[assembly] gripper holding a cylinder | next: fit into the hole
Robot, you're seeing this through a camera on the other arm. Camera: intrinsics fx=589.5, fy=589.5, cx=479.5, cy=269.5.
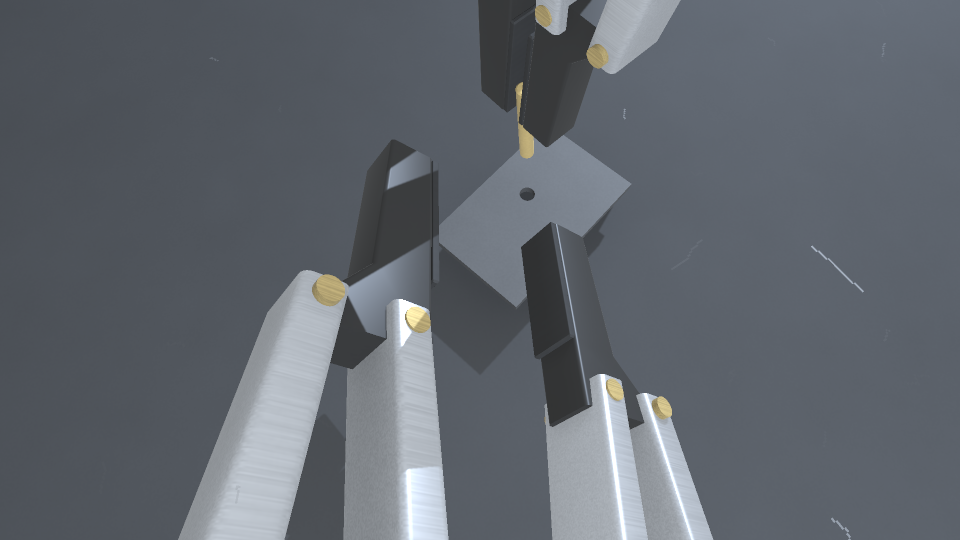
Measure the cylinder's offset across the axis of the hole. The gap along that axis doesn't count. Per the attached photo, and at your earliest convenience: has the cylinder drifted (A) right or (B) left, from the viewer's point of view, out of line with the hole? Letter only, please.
B
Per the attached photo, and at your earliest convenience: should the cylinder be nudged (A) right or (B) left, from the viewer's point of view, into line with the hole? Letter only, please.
A
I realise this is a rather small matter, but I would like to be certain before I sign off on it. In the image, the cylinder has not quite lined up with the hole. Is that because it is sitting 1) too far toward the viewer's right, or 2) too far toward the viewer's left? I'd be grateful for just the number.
2
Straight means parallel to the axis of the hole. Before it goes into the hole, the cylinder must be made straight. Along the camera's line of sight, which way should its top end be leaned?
Away from the camera
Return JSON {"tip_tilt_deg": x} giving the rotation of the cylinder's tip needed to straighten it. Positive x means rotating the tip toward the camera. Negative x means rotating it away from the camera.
{"tip_tilt_deg": 6}
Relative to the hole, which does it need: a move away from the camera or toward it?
toward
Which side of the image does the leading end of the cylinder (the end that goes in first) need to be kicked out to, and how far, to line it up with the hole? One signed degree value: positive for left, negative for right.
5°
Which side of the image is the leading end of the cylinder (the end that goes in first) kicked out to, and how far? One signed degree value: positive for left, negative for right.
-5°
